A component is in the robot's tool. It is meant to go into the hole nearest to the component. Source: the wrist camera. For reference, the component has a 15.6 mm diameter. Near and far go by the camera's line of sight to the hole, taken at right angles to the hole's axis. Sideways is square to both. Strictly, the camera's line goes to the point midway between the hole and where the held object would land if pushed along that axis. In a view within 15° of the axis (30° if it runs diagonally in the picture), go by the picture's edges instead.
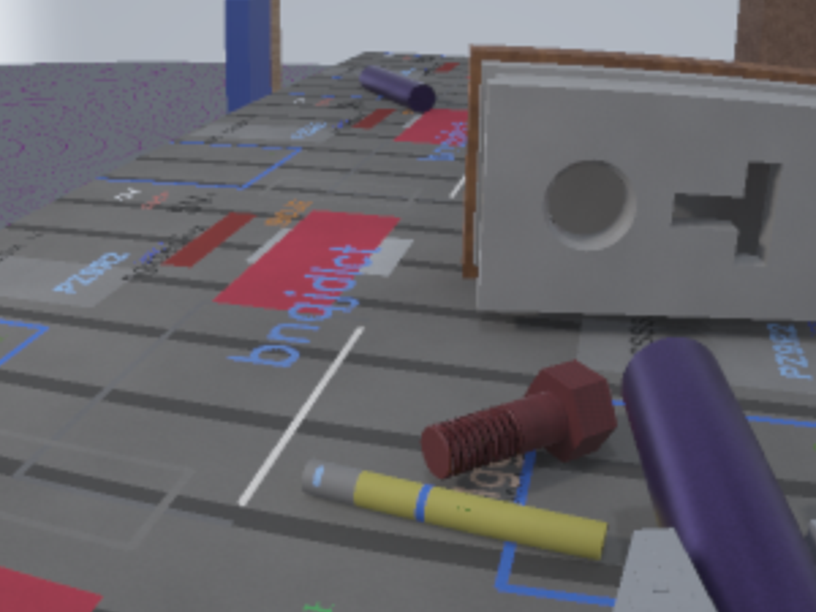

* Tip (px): (671, 383)
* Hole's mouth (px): (590, 206)
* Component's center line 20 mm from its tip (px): (699, 454)
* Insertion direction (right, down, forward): [0.03, -0.41, 0.91]
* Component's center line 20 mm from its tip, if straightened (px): (704, 455)
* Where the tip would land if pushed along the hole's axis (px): (594, 223)

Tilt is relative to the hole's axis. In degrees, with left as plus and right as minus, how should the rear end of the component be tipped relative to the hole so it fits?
-2°

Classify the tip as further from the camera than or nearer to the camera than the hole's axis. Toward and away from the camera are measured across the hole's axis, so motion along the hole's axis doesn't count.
Further

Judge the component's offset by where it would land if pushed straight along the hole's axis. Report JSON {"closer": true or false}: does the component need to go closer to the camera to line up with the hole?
{"closer": true}

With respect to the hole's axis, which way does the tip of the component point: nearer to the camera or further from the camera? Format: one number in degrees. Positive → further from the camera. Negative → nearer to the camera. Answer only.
+1
